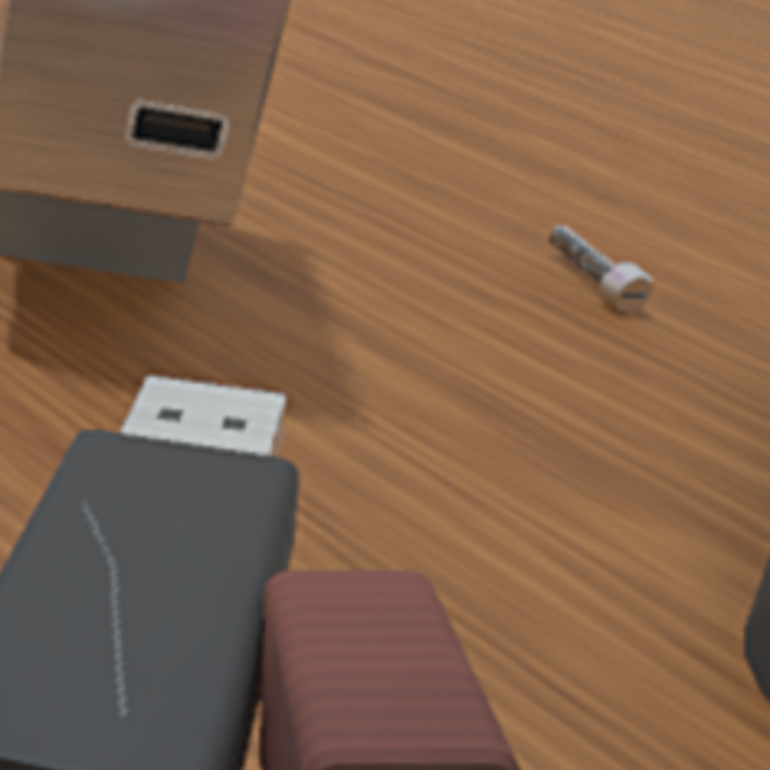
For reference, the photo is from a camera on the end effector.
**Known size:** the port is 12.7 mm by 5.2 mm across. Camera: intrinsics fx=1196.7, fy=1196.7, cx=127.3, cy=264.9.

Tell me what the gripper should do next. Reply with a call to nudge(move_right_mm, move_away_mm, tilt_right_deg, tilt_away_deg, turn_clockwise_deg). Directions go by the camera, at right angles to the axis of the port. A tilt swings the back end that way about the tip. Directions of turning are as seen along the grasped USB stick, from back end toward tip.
nudge(1.1, 4.6, 16, 6, 11)
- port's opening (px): (177, 129)
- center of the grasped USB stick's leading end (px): (214, 406)
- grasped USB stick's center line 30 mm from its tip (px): (123, 648)
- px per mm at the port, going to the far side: 6.5
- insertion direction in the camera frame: [-0.03, -0.46, 0.89]
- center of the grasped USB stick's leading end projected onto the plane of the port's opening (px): (164, 101)
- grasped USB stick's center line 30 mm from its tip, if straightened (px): (259, 675)
